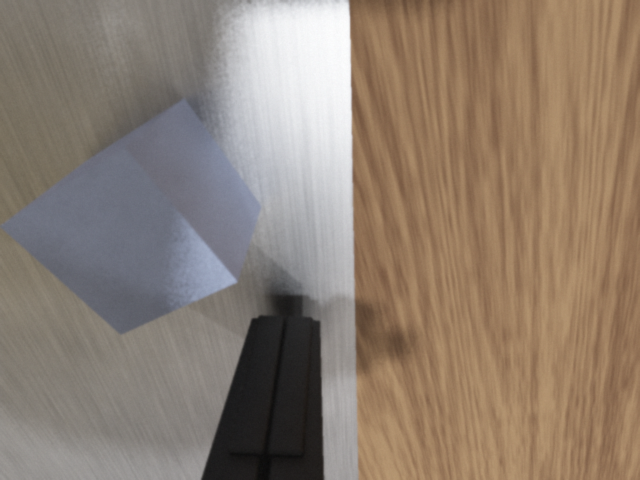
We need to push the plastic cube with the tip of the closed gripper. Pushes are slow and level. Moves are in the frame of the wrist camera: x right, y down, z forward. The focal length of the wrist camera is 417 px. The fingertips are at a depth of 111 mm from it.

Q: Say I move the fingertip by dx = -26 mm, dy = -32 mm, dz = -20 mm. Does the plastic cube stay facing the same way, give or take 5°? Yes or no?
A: No

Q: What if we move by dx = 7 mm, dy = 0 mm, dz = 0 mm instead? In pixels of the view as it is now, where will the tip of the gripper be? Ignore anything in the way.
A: [312, 347]

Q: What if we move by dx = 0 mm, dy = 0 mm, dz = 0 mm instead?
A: [285, 347]

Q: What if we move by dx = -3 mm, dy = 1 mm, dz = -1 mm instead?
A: [275, 353]

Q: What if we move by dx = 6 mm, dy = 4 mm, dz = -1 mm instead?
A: [310, 362]
